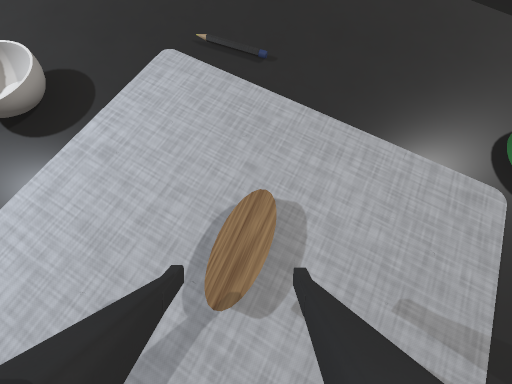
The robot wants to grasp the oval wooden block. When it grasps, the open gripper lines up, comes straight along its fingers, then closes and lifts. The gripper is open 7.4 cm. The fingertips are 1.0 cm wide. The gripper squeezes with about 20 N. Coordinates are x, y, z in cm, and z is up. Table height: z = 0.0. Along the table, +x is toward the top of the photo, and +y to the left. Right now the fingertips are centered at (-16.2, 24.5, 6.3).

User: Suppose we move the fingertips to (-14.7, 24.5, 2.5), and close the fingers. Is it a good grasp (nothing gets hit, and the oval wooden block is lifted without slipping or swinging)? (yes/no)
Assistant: no

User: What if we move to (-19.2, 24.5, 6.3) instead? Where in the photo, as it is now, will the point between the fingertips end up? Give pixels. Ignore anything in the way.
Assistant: (237, 327)

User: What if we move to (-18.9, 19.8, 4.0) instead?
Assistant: (301, 311)

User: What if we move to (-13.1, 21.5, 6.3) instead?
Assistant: (280, 229)
